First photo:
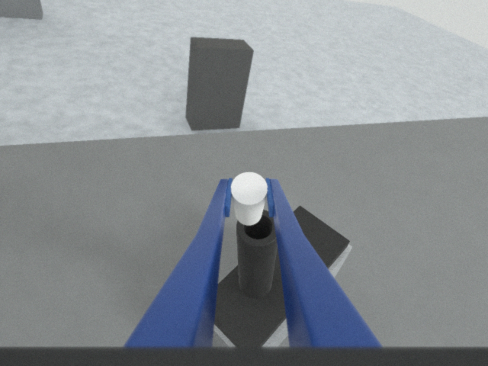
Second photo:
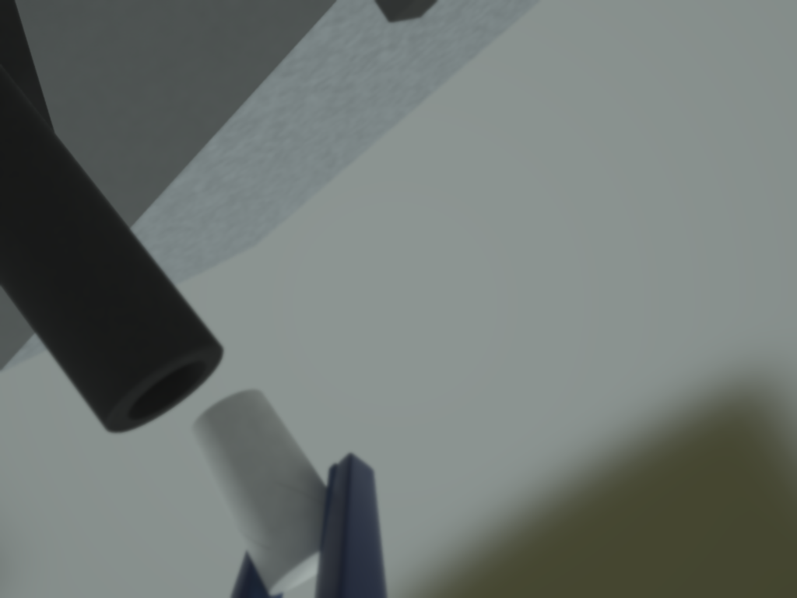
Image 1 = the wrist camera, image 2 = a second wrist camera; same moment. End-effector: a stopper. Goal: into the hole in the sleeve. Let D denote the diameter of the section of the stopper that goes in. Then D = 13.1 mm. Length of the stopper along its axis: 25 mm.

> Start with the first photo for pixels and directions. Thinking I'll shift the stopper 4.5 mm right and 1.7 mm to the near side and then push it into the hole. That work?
Not yet. Tilt the stopper's back end 12° to the far side, pivoting on its tip. Then make that move, and push it straight in.

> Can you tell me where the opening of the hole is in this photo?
(258, 226)

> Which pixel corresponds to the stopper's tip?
(248, 212)

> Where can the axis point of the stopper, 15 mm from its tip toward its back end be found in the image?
(248, 199)

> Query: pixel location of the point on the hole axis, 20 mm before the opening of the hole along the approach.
(259, 201)

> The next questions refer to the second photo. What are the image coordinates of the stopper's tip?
(227, 414)

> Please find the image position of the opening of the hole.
(168, 390)

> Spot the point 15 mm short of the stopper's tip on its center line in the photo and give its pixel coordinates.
(277, 500)

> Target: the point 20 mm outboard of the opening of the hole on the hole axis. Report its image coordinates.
(249, 496)

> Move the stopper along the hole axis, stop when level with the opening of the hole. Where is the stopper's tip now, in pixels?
(193, 369)

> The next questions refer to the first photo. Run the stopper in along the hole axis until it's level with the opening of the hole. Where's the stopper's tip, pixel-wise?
(248, 223)
